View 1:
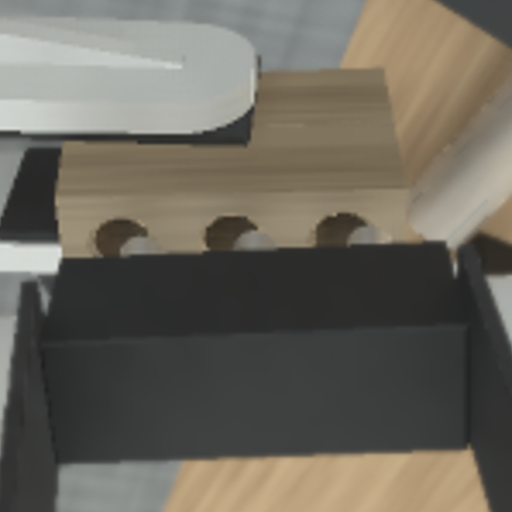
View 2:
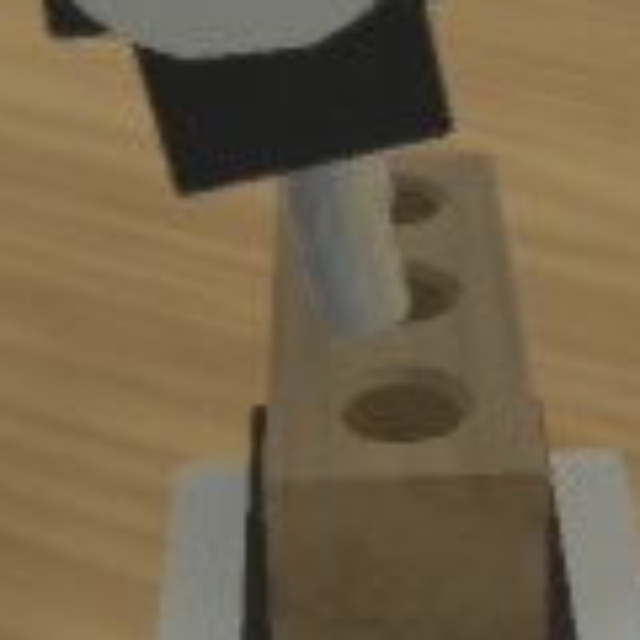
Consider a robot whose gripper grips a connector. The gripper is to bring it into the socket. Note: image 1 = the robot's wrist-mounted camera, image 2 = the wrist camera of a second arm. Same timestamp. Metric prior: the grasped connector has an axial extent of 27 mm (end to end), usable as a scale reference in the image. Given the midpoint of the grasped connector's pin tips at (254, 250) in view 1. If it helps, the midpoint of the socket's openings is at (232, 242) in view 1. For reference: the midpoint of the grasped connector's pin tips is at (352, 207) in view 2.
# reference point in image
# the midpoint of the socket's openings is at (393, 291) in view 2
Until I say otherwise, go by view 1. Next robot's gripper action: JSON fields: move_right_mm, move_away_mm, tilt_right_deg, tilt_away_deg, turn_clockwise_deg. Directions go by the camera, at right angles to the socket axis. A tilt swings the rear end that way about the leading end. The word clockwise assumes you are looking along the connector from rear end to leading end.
{"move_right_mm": -2.4, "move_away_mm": 2.1, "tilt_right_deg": 1, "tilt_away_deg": 11, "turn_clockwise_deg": 2}
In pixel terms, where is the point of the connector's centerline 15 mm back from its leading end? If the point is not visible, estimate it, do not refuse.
(255, 326)
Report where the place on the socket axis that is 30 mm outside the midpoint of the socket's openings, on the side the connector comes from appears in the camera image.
(236, 454)
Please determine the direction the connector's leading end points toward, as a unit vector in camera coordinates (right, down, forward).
[0.05, -0.39, 0.92]
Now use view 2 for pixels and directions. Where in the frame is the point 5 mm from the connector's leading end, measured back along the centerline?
(331, 127)
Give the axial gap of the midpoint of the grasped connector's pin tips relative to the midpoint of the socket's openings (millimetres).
4
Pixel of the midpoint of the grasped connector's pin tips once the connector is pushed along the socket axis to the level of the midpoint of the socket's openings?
(354, 272)
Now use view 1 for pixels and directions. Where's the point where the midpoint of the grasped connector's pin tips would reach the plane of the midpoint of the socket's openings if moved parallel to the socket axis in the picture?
(253, 226)
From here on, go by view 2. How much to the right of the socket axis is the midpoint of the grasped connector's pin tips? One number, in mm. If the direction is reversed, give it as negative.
-2
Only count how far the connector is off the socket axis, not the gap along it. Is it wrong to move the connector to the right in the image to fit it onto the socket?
No
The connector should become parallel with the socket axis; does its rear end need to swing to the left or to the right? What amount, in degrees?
11° right
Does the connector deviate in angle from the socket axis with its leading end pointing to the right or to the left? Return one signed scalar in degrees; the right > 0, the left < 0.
11
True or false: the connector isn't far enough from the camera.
False
